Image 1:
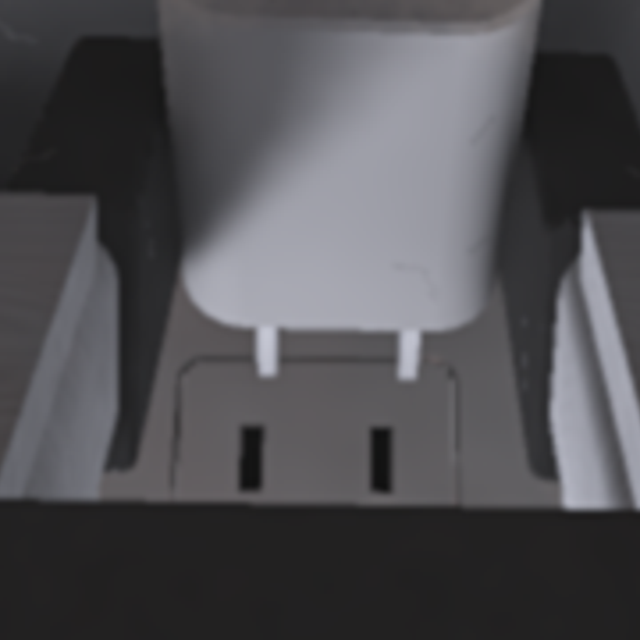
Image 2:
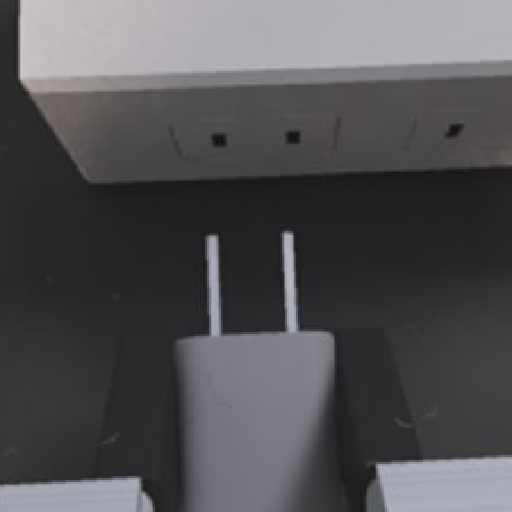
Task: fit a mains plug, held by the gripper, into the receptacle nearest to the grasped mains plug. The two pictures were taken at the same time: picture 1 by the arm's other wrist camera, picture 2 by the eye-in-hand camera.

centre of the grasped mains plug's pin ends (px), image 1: (338, 348)
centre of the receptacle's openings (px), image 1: (316, 458)
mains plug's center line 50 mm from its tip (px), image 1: (349, 24)
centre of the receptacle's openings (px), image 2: (256, 138)
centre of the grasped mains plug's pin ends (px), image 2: (250, 237)
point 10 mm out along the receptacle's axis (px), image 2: (258, 194)
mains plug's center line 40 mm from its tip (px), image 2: (259, 476)
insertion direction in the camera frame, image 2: [-0.06, -0.97, 0.22]
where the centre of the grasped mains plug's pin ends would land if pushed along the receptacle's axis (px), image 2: (246, 145)
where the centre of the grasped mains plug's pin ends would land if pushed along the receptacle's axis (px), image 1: (335, 426)
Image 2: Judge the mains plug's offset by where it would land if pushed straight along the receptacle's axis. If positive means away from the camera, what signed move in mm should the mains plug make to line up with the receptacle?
-4 mm
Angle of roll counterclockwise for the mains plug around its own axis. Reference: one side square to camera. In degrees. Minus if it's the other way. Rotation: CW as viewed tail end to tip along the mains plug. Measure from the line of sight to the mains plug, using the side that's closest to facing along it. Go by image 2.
0.1
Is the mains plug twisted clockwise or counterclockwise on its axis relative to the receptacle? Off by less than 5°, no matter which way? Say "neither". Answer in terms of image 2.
neither
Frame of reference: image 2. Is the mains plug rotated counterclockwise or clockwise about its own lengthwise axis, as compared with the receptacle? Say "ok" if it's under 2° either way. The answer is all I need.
ok
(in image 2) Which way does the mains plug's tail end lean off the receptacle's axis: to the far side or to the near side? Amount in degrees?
0.0°
